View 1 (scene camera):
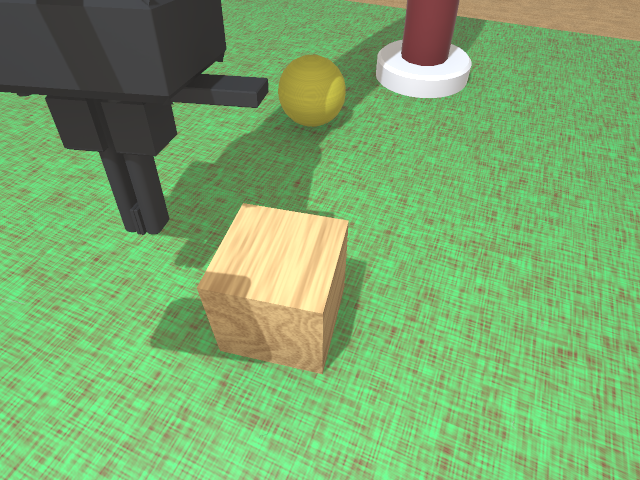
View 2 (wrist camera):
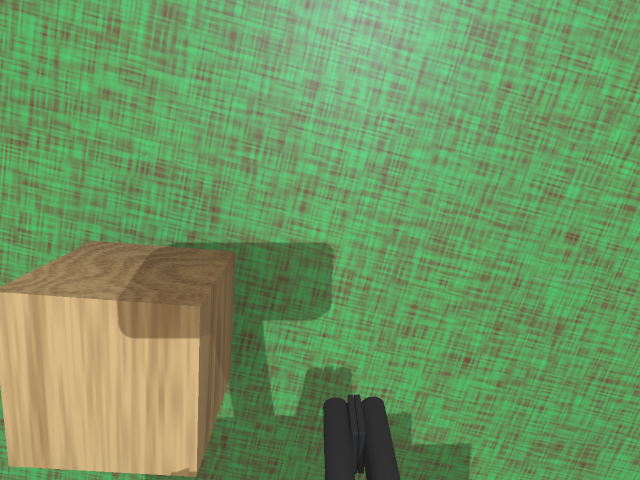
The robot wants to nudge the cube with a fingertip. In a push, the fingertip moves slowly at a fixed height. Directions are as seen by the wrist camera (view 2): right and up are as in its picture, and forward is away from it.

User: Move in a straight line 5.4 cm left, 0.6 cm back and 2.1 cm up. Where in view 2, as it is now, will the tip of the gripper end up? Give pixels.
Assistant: [168, 349]

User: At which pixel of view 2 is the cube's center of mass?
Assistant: [138, 343]

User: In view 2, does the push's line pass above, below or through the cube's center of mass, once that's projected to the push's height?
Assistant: Above it

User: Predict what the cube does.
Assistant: It slides, and turns counterclockwise by about 15° (seen from above).

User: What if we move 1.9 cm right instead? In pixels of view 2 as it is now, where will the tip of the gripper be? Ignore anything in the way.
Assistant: [416, 413]

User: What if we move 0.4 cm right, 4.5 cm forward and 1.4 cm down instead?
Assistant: [353, 403]
